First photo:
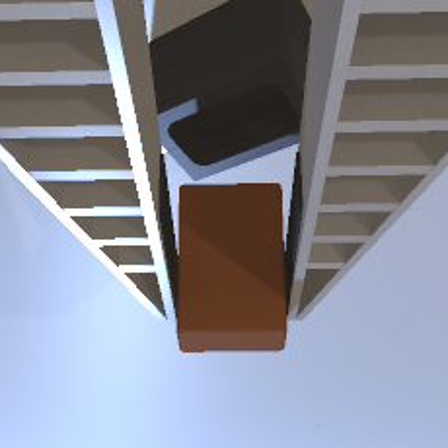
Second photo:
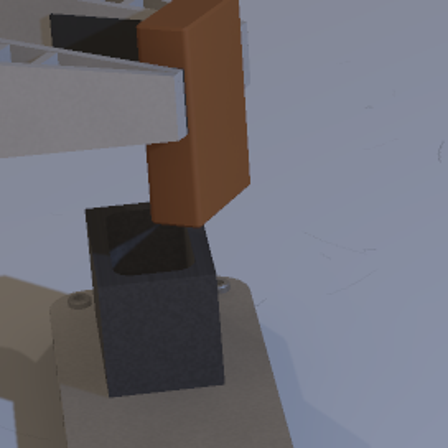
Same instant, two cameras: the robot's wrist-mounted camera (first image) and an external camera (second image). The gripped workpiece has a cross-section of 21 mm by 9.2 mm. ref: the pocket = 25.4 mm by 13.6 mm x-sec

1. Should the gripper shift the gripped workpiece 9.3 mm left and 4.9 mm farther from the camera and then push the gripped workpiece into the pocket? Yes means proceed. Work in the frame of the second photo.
No. Swing the gripped workpiece's rear end 4° closer to the camera, pivoting on its tip. Roll it 30° counterclockwise, as seen from its rear end. Then make that move, and slide it straight in.
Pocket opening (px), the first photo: (233, 127)
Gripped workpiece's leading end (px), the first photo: (230, 197)
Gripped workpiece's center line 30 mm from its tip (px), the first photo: (231, 325)
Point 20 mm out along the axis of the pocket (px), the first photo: (228, 214)
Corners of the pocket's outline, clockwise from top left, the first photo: (161, 127), (275, 78), (306, 128), (198, 169)
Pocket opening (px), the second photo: (148, 240)
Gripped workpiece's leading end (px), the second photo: (201, 204)
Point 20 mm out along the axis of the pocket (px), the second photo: (138, 130)
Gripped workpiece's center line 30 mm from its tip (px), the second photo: (189, 29)
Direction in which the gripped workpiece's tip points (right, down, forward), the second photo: [0.06, 0.91, 0.42]
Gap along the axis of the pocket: 8.1 mm
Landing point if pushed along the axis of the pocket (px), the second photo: (205, 248)
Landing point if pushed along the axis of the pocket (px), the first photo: (232, 164)
